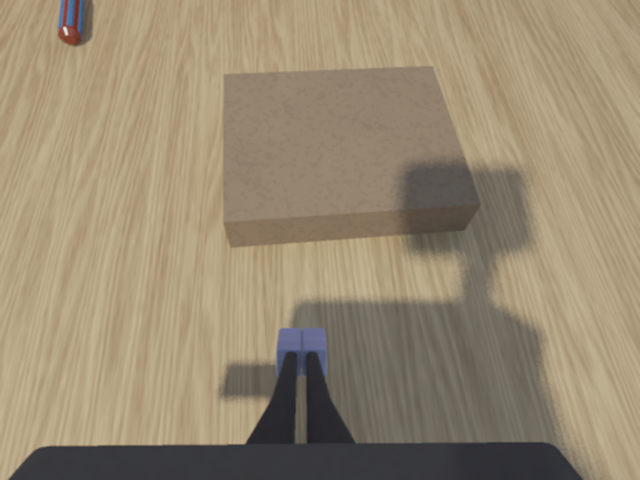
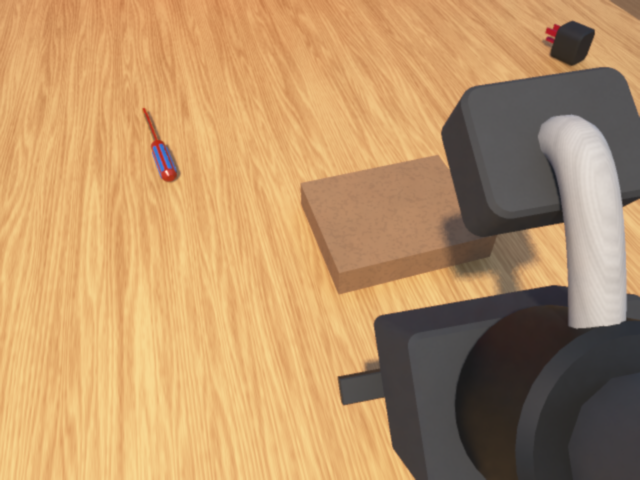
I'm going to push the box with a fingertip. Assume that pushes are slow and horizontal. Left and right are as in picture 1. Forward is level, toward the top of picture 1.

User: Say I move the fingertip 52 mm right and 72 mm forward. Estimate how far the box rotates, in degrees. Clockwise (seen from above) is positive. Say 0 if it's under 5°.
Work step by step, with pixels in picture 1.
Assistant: The push goes from (301, 340) to (415, 192).
In picture 1, it goes mostly up.
The center of mass is at (339, 149). Projected to the push's height, it's at (340, 143).
The push's line passes right of the center of mass.
Pushing up, right of the center of mass, turns it counterclockwise.
Answer: -15

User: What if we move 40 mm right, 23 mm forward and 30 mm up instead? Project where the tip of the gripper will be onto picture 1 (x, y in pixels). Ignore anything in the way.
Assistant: (414, 253)

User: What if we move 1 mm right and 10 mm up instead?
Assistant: (303, 333)

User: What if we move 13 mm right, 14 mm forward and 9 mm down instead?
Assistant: (333, 313)
